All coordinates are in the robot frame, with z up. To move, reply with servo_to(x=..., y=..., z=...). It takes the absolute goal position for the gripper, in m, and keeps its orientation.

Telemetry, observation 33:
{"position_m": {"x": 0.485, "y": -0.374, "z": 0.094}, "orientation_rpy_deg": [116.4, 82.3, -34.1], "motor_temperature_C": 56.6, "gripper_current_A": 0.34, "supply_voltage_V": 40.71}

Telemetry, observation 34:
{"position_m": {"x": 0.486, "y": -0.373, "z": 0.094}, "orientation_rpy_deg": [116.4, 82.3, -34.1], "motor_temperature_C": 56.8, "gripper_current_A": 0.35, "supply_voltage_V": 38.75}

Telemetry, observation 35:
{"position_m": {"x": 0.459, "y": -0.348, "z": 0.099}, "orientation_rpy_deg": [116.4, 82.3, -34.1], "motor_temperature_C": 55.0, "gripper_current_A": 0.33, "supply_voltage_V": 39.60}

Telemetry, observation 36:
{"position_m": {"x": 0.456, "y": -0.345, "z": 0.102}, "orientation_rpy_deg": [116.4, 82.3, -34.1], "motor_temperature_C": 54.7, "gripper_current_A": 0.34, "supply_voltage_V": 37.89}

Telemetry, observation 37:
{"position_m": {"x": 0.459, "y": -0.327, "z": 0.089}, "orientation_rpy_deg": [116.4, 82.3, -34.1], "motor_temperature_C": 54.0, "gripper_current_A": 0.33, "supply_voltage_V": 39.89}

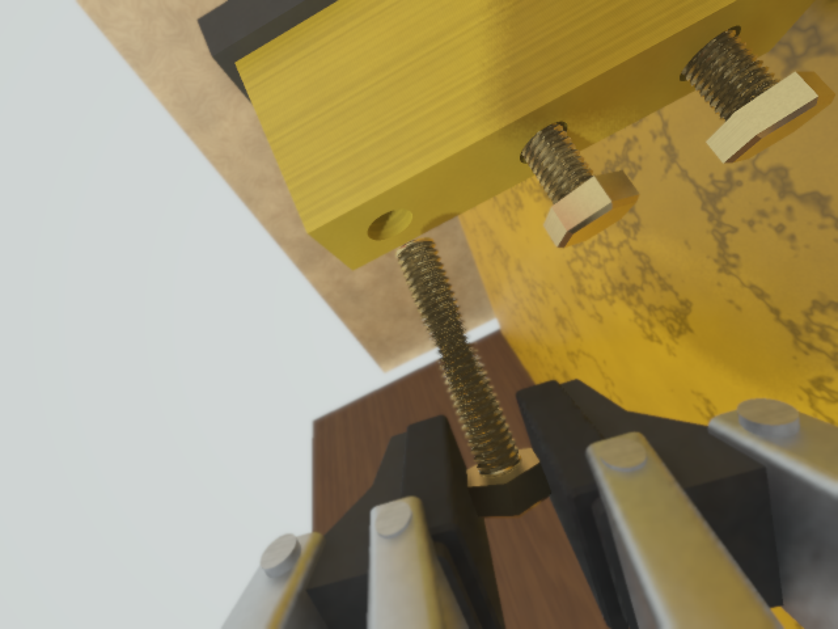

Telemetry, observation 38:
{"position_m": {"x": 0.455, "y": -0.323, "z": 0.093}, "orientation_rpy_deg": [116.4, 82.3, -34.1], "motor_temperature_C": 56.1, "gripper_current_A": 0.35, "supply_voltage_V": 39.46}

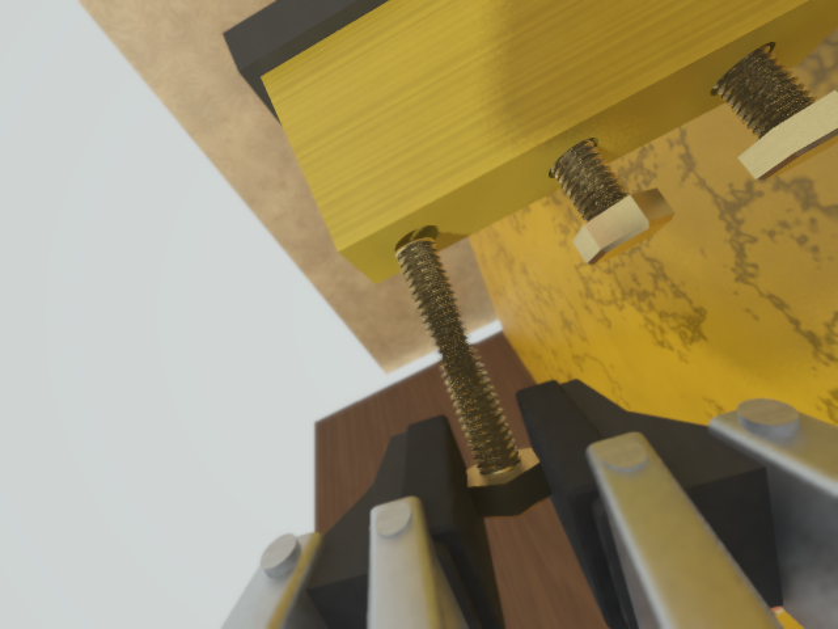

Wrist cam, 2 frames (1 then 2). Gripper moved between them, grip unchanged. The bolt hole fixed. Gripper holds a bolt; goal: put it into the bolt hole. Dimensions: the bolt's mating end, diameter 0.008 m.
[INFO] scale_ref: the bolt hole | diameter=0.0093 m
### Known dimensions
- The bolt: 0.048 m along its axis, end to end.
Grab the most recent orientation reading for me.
[116.4, 82.3, -34.1]
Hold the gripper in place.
servo_to(x=0.455, y=-0.323, z=0.093)
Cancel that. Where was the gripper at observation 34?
{"x": 0.486, "y": -0.373, "z": 0.094}
